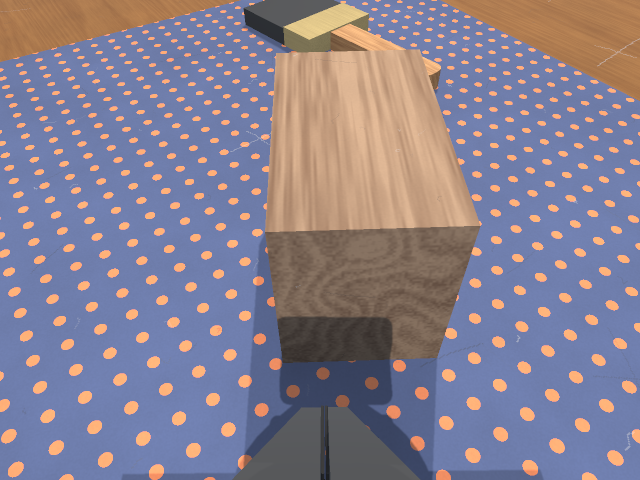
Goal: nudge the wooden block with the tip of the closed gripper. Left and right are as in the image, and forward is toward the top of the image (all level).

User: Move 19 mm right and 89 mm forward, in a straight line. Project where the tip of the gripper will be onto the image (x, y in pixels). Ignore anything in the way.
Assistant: (377, 175)

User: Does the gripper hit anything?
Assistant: Yes
